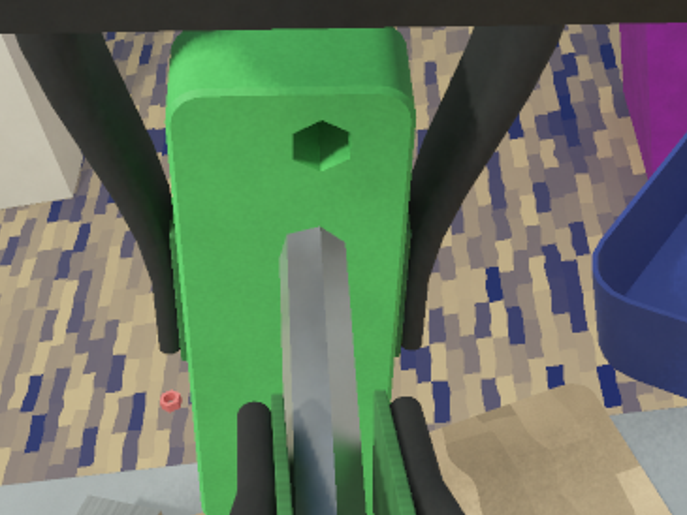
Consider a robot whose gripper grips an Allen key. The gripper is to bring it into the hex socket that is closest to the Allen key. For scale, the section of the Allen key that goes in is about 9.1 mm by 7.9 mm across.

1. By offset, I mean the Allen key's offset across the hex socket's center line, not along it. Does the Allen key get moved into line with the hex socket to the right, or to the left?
right
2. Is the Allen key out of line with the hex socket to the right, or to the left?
left
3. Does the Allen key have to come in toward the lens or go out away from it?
in
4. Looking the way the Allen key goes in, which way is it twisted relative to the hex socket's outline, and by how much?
Clockwise, 12°
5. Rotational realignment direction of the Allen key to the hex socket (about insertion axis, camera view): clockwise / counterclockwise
counterclockwise
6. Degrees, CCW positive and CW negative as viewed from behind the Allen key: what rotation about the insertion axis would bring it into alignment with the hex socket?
12°
